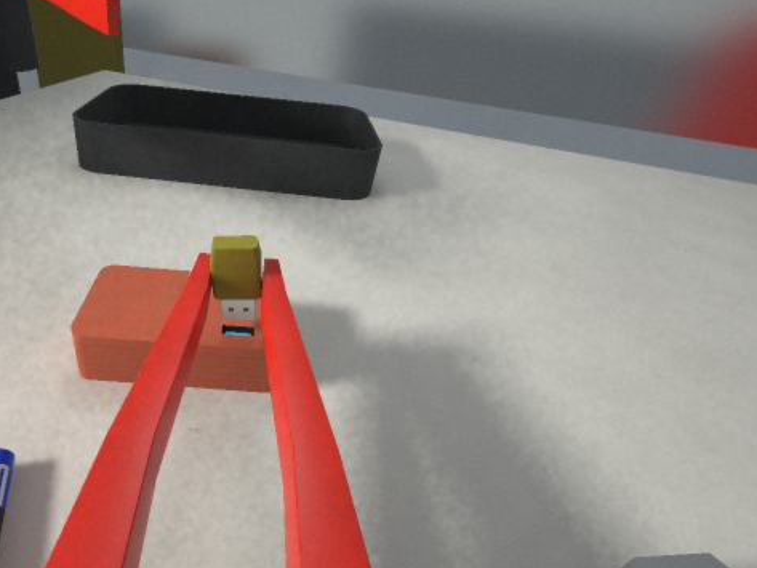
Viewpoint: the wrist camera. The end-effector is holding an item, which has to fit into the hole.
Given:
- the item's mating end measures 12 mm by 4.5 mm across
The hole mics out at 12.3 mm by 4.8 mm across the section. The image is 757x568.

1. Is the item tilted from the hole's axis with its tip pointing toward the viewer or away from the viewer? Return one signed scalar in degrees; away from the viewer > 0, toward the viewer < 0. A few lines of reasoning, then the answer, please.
If it were straight, the item would be seen about 48° from end-on
It's seen about 43° from end-on
Its top leans 48 - 43 = 5° toward the viewer, so its tip points away from the viewer
Answer: 5
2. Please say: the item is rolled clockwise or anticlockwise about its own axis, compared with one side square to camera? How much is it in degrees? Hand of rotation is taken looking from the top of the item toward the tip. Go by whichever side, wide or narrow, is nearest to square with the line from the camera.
5° clockwise
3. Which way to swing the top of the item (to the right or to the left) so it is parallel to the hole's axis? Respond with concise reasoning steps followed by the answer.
Tip at (239, 315)
30 mm back along its center line: (235, 252)
If it were straight, that would be at (245, 247)
The difference has a component of 9.7 px to the left
At about 3.04 px/mm, that's 9.7 / 3.04 = 3.2 mm
Its top leans asin(3.2 / 30) = 6° that way, so its tip points to the right
Answer: right
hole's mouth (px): (238, 330)
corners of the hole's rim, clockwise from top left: (222, 324), (254, 327), (254, 336), (221, 333)
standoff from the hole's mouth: 7.5 mm
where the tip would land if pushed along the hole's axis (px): (238, 330)
